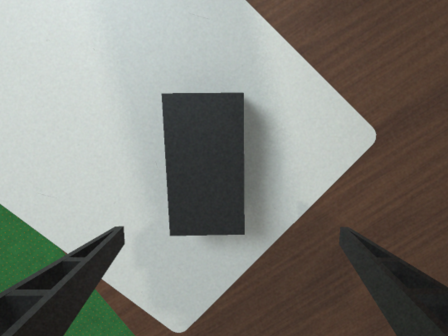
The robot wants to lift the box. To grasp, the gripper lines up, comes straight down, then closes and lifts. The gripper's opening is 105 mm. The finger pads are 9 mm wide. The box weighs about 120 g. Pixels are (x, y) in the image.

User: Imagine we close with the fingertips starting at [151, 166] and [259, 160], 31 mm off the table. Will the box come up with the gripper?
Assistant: Yes
